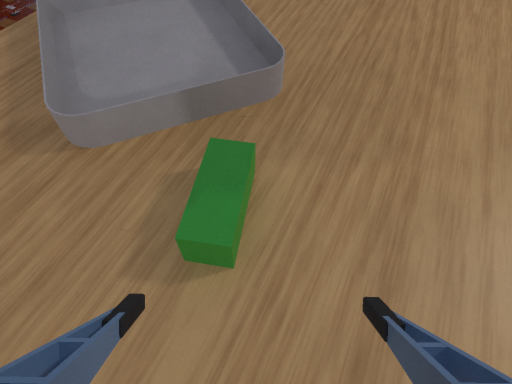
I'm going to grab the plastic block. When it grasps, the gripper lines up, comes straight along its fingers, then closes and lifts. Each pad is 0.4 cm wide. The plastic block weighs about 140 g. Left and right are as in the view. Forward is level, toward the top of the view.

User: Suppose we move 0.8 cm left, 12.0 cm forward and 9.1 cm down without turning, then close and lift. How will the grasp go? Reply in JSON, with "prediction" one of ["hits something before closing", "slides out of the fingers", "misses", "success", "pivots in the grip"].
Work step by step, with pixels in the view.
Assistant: Open fingertips: [191, 195] and [298, 196]
Their height above the table: 0.5 cm
Way in: clear.
The fingers overlap it by 4.6 cm from their tips.
Width at the pads: 4.0 cm
Once gripped, the pads press on it head-on.
Weight: about 140 g
Center of mass: [221, 199]
The pads can hold that.
Answer: {"prediction": "success"}
